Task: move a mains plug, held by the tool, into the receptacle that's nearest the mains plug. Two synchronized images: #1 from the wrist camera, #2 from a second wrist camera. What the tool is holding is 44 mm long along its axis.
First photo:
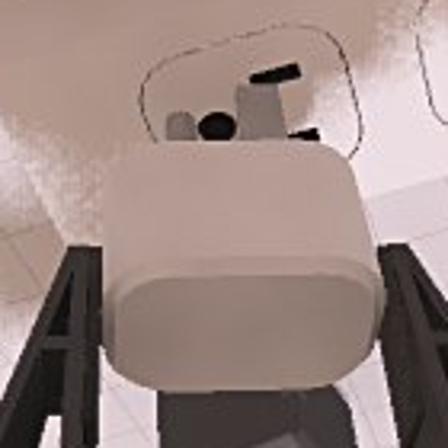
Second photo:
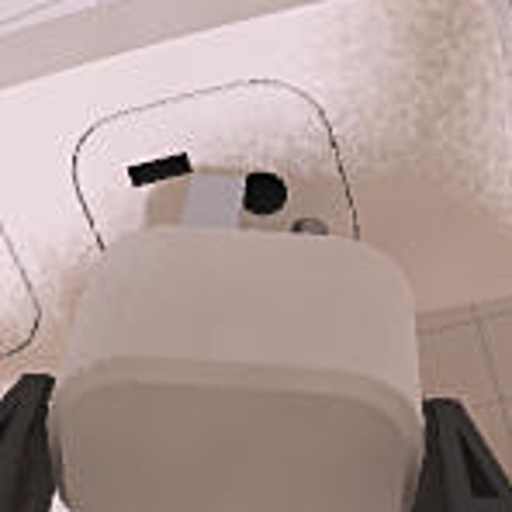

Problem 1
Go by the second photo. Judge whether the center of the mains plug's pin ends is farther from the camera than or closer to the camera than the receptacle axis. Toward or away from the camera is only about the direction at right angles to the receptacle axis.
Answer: farther
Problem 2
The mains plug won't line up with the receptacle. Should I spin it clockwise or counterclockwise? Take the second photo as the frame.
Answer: Spin it 19° counterclockwise.
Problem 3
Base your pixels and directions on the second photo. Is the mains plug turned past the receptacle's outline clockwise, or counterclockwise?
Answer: clockwise
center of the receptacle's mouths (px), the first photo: (253, 117)
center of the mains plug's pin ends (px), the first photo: (218, 121)
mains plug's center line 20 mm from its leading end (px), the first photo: (229, 208)
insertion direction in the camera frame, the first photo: [-0.01, -0.62, 0.78]
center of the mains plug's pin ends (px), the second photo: (260, 228)
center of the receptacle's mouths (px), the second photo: (215, 204)
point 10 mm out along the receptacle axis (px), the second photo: (207, 246)
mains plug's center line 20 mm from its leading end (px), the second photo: (249, 324)
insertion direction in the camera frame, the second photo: [0.02, -0.68, 0.73]
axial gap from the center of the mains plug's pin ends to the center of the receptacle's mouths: 2.9 mm
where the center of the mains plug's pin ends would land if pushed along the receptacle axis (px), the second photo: (261, 216)
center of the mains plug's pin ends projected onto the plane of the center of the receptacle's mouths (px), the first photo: (217, 110)
